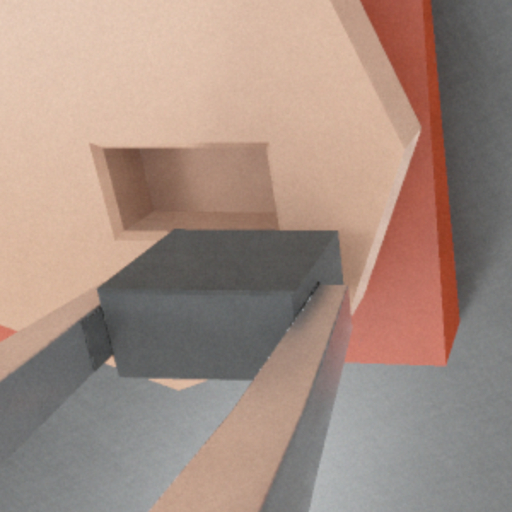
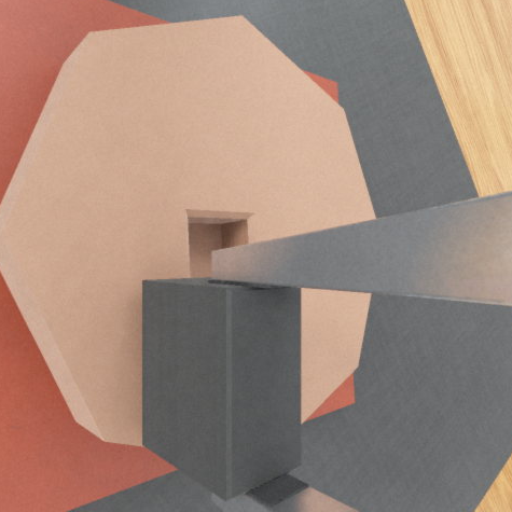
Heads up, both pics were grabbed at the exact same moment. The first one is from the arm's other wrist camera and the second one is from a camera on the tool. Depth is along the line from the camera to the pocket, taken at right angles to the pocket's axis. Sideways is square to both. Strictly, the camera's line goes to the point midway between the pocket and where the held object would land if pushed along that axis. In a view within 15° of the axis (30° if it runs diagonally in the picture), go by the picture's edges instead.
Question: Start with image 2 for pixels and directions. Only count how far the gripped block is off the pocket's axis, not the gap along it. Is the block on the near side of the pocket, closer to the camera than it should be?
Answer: Yes

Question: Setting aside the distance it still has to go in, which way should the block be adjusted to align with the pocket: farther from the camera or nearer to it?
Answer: Farther

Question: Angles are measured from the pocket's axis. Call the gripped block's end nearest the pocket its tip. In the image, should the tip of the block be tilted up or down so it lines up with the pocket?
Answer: down

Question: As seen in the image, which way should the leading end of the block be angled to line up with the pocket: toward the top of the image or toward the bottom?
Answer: bottom

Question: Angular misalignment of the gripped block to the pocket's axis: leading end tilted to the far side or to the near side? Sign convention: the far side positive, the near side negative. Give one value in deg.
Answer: -2

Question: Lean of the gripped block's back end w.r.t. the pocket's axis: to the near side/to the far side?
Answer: Far side

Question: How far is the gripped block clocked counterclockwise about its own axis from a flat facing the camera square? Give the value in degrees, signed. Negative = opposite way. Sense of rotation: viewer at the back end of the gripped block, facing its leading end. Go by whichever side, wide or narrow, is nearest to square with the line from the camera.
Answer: 23

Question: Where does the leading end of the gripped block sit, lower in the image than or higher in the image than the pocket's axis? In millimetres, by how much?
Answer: Lower, 21.9 mm
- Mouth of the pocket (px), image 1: [188, 193]
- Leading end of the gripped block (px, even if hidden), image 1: [262, 268]
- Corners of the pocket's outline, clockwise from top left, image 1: [97, 149], [263, 150], [277, 236], [119, 233]
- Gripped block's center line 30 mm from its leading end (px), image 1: [216, 321]
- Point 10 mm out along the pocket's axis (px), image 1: [169, 207]
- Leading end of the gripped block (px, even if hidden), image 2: [177, 355]
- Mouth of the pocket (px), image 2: [225, 287]
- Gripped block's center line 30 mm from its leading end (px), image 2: [246, 377]
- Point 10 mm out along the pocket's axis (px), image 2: [245, 287]
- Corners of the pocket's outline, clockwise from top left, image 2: [191, 215], [251, 218], [257, 352], [197, 364]
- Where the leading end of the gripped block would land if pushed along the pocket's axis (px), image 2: [172, 354]
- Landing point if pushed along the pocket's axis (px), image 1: [266, 264]
